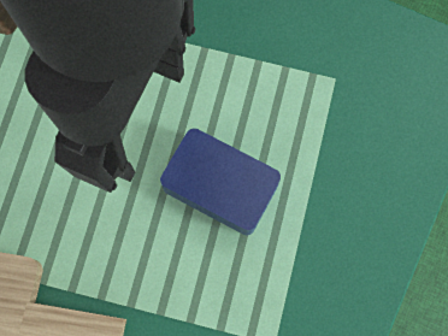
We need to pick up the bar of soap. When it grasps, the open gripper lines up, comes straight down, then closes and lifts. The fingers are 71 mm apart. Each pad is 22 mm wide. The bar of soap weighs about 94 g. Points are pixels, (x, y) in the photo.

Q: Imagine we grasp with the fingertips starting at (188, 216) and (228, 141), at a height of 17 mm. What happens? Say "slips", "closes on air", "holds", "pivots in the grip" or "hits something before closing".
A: holds
